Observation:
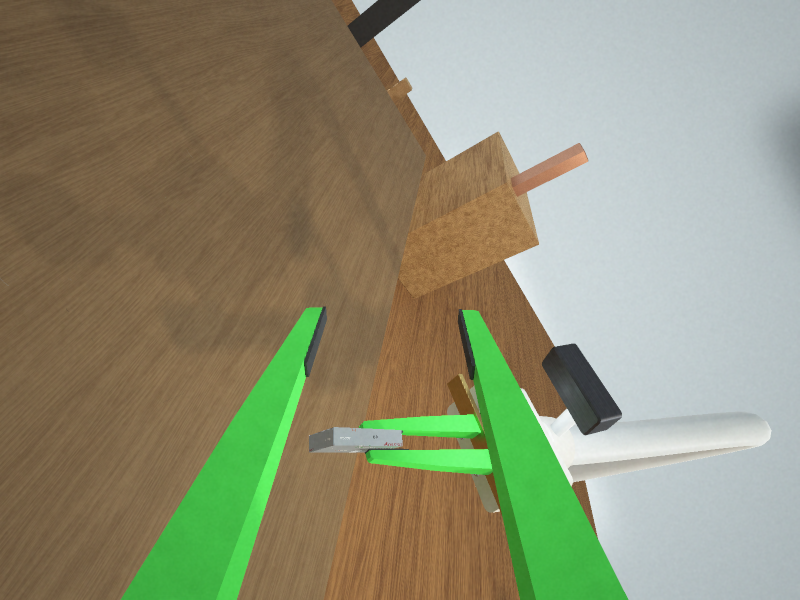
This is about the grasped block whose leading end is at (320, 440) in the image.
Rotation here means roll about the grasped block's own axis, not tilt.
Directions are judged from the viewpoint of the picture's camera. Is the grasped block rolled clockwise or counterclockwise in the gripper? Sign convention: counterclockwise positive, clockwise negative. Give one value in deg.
-18.3
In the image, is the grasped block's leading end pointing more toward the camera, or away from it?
toward
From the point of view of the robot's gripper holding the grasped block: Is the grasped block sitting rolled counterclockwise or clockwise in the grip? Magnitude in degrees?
18.3° counterclockwise
